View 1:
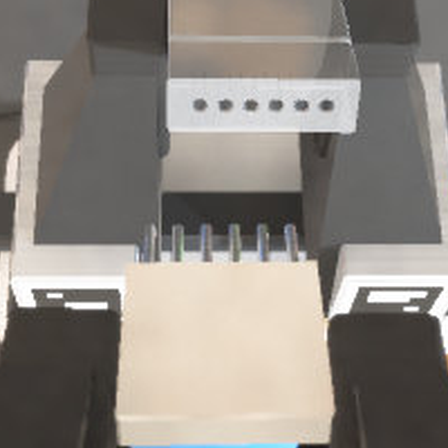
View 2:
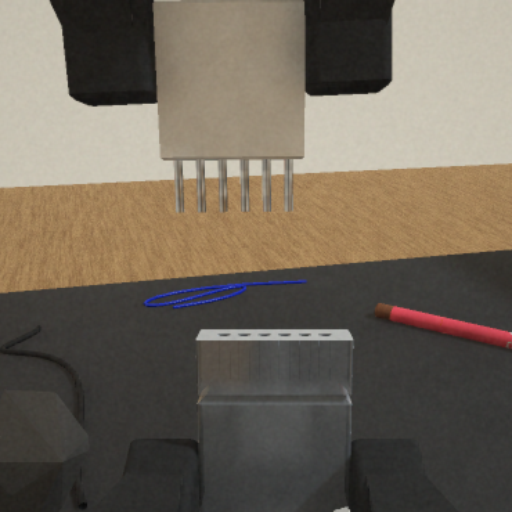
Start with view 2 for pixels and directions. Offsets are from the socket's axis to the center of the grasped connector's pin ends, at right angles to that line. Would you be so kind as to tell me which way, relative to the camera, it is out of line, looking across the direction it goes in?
Toward the camera

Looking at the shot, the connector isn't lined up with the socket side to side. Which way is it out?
Left
